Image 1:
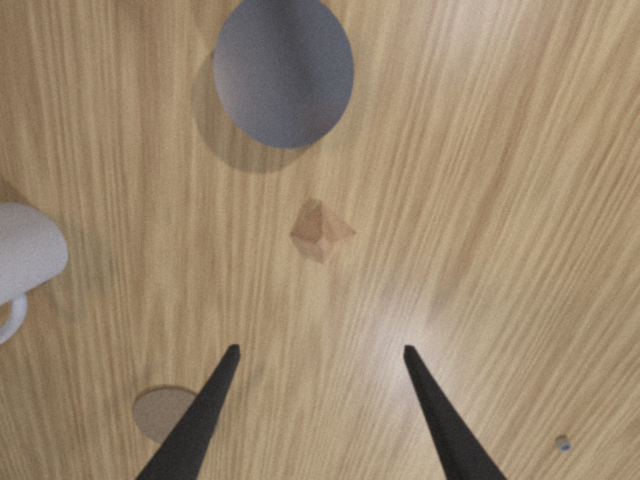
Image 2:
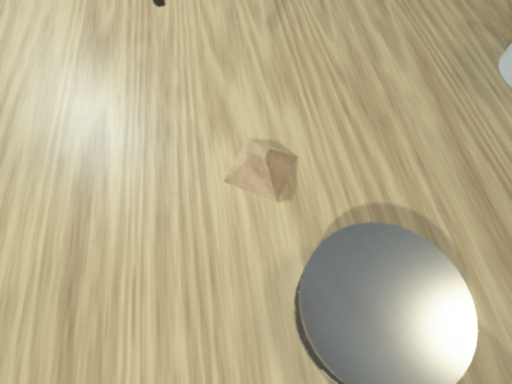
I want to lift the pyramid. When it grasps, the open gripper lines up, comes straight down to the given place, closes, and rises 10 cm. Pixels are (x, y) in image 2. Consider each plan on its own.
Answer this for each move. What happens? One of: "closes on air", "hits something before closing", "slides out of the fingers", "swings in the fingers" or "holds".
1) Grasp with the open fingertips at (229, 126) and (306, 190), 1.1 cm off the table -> slides out of the fingers
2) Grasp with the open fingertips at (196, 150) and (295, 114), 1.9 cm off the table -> closes on air
